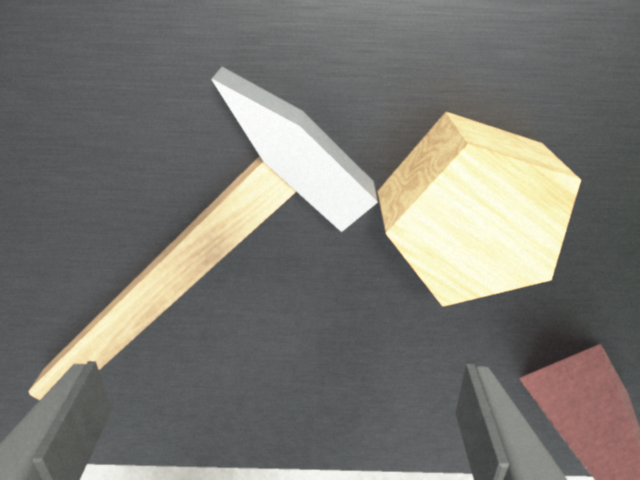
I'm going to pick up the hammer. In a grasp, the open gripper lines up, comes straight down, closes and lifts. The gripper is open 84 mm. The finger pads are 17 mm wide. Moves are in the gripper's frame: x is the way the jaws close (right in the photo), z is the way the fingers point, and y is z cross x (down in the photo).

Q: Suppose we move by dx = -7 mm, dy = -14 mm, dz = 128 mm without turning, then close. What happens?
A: It's held firmly, and lifts cleanly.

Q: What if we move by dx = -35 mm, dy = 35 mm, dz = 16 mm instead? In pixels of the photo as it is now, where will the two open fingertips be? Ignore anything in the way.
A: (39, 422) and (314, 424)
